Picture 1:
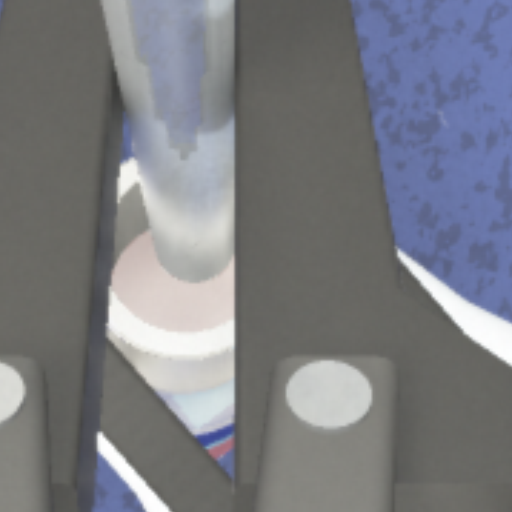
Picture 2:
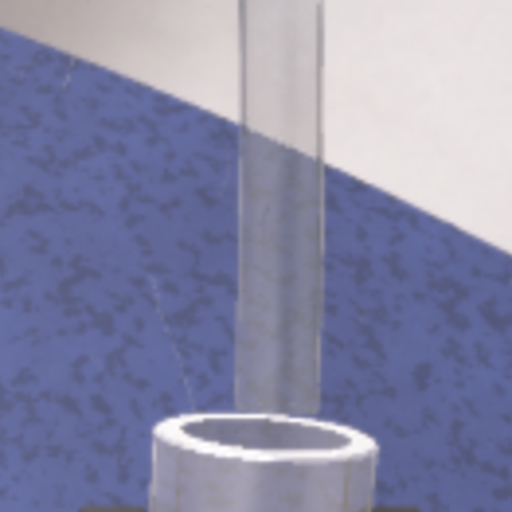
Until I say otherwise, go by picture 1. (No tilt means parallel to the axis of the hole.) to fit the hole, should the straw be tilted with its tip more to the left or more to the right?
left
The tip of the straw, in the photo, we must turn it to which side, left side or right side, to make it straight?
left
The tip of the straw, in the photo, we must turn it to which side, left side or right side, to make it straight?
left
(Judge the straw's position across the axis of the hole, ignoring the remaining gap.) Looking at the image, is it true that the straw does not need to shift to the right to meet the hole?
Yes
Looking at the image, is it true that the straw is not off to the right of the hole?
No
